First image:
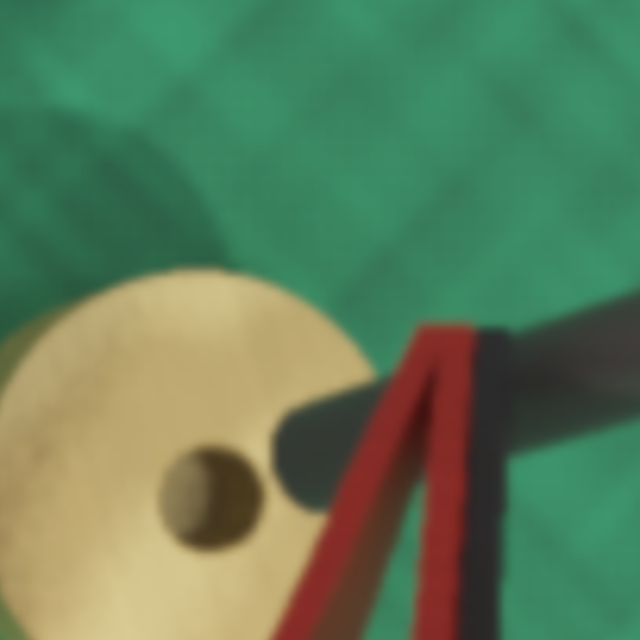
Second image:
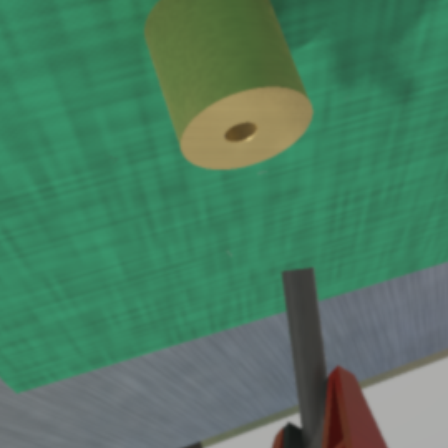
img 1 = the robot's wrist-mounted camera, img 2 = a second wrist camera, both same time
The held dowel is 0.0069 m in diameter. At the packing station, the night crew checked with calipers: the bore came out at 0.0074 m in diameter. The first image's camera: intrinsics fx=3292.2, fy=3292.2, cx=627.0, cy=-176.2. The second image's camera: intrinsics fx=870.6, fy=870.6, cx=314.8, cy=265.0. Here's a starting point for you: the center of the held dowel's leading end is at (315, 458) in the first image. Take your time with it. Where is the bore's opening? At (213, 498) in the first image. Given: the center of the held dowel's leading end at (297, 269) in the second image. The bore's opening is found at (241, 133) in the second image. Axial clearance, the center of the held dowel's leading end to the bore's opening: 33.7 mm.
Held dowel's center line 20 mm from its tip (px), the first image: (517, 393)
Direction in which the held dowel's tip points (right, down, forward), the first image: [-0.64, 0.32, 0.70]
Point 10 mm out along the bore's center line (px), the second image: (254, 171)
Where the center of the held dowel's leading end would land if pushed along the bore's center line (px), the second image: (249, 135)
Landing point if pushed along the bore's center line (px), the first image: (215, 460)
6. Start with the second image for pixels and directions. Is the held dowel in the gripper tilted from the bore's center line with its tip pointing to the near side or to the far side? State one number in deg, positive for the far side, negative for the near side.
-22
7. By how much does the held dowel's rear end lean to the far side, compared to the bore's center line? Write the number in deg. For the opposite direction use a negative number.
+22
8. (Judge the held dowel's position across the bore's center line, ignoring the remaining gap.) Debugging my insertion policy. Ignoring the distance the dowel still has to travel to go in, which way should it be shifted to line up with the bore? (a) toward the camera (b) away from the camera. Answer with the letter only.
a
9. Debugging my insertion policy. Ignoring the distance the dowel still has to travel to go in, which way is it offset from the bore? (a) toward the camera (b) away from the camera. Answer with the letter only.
b
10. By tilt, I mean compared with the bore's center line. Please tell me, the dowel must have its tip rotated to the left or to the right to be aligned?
To the left.
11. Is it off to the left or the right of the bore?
right
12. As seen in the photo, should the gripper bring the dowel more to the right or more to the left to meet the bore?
It should bring it more to the left.
